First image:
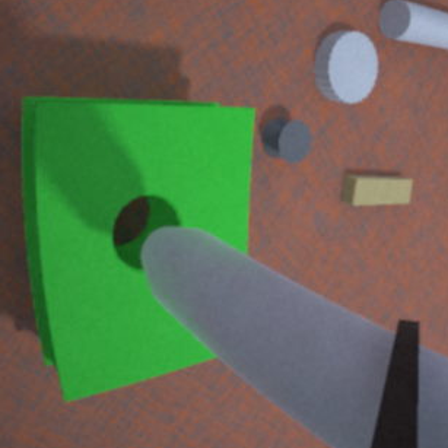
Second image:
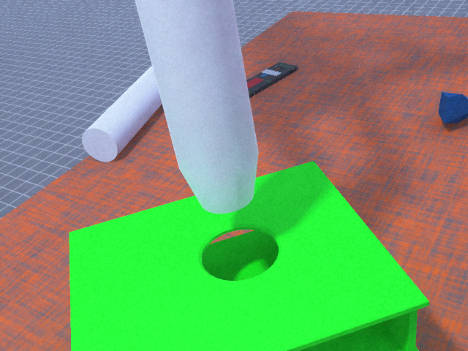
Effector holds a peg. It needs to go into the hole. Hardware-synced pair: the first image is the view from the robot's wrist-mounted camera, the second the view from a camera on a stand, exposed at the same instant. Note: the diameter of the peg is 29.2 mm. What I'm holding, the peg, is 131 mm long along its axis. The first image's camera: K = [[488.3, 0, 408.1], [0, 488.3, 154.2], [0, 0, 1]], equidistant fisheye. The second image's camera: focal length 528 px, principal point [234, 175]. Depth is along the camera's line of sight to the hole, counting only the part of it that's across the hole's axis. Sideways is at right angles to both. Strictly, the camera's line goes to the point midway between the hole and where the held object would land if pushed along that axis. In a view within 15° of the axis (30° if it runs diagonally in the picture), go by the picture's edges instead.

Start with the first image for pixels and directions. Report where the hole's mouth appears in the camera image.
[147, 233]

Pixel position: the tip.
[166, 253]

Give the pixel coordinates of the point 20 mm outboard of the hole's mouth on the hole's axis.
[169, 248]

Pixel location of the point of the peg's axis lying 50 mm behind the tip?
[239, 309]

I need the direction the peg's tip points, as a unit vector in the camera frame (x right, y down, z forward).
[-0.78, -0.16, 0.61]

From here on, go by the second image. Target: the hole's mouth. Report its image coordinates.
[239, 250]

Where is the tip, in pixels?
[226, 197]

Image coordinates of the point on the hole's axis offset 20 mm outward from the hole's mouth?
[231, 210]

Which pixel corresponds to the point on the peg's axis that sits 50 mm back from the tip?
[200, 72]

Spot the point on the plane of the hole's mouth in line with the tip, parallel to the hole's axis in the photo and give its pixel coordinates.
[236, 245]

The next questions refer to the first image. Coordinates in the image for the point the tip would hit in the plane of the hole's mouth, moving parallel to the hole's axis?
[140, 234]

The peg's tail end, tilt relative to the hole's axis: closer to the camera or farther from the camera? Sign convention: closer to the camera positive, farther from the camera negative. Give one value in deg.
2

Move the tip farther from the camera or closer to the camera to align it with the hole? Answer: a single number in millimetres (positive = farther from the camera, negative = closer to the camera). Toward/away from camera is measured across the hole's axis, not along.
2.5
